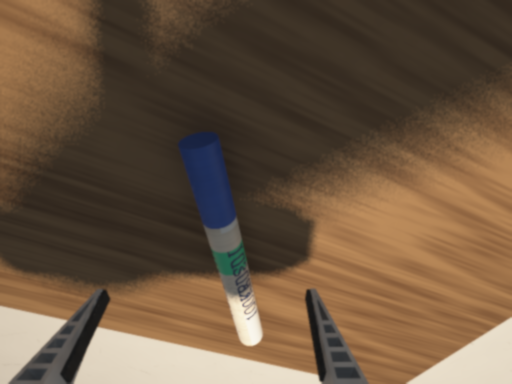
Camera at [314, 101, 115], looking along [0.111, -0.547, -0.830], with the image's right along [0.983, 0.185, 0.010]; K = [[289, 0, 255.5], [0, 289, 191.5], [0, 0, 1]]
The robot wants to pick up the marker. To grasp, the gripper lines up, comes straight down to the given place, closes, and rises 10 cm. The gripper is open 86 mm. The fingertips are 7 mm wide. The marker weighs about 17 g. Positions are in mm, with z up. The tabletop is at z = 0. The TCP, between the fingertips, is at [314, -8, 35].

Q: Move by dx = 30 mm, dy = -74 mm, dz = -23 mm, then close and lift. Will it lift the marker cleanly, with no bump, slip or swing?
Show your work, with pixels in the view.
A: Open fingertips: [182, 340] and [313, 339]
Their height above the table: 12 mm
Way in: clear.
The fingers overlap it by 4 mm from their tips.
They meet a corner or a slope.
That's too steep for friction to hold.
Answer: No

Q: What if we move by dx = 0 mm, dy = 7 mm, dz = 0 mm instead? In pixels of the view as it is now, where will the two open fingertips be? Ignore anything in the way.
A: [107, 284] and [309, 284]

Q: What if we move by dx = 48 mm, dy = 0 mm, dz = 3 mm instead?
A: [217, 312] and [409, 311]

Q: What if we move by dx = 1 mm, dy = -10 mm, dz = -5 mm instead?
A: [117, 297] and [300, 296]

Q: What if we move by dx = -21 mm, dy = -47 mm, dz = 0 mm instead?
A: [75, 346] and [241, 345]

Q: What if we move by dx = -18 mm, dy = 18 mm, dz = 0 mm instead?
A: [57, 260] and [274, 260]
